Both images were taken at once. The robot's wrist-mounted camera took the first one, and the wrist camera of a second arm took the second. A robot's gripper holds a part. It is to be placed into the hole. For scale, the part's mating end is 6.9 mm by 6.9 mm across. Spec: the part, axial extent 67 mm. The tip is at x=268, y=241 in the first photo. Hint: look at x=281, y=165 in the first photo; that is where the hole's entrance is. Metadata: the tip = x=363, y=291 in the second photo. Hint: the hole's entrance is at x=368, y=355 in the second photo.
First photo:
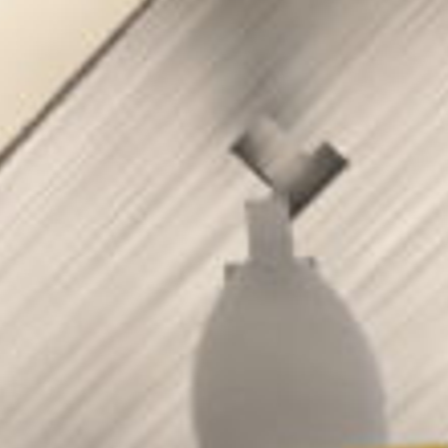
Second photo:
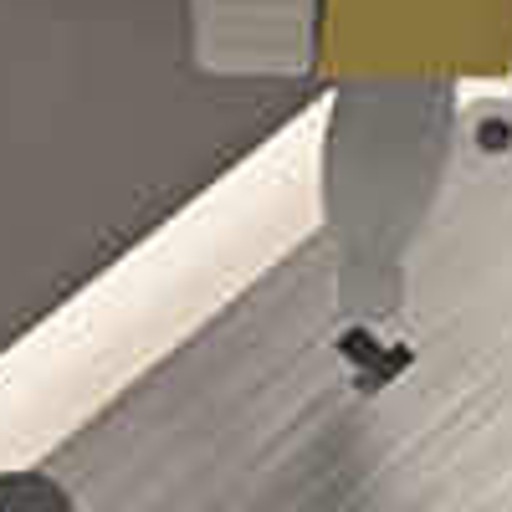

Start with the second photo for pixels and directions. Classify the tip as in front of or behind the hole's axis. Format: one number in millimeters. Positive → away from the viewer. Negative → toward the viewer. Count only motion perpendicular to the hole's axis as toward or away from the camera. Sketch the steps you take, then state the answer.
The second photo: tip at x=363, y=291, hole at x=368, y=355
The first photo: tip at x=268, y=241, hole at x=281, y=165
Let g be the gap along the axis, d the offset away from the second photo's camera, and s the offset to the right in the second photo
s ≈ -1.4 mm
In the second photo it looks 6.6 mm out along the axis: 0.45 g + 0.89 d + 0.01 s = 6.6
In the first photo it looks 5.5 mm out along the axis: 0.3 g - 0.94 d + 0.16 s = 5.5
Solving: g = 16.4 mm, d = -0.9 mm
So: -0.9

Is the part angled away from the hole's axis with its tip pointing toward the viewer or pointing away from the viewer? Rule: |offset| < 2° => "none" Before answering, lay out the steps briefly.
If it were straight, the part would be seen about 29° from end-on
It's seen about 28° from end-on
Its tail end leans 29 - 28 = 1° toward the viewer, so its tip points away from the viewer
So: none

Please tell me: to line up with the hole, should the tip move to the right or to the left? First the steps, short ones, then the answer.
Tip at x=363, y=291, hole at x=368, y=355
Gap along the axis ≈ 16.2 mm
Pushed straight in, it lands at x=356, y=360
Its miss has a component of 12.0 px to the left
Scale that way ≈ 8.89 px/mm
Offset = 12.0 / 8.89 = 1.3 mm
So: right

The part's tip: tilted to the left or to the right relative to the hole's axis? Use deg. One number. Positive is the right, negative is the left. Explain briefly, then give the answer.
Tip at x=363, y=291
50 mm back along its center line: x=409, y=17
If it were straight, that would be at x=396, y=8
The difference has a component of 14.0 px to the right
At about 11.88 px/mm, that's 14.0 / 11.88 = 1.2 mm
Its tail end leans asin(1.2 / 50) = 1° that way, so its tip points to the left
So: -1

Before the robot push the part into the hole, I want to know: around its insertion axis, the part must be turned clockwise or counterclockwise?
Counterclockwise

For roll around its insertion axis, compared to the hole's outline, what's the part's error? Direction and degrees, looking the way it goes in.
Clockwise 42°
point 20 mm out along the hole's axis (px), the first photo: x=289, y=249
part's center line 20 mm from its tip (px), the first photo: x=281, y=347
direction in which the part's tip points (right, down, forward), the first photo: [-0.07, -0.48, 0.87]
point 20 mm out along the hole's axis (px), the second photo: x=379, y=268
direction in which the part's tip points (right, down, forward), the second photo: [-0.05, 0.36, 0.93]
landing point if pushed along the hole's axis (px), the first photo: x=264, y=174

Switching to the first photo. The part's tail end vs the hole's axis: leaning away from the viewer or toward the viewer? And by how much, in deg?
1° away
